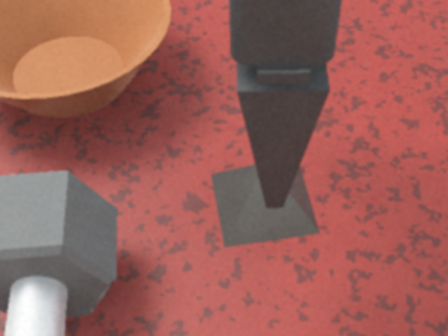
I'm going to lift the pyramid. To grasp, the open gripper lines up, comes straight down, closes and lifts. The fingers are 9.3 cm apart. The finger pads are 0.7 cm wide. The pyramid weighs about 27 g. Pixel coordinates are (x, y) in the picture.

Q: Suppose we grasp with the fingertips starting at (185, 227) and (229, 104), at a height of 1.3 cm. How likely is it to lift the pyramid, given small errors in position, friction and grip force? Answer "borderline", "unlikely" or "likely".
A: unlikely
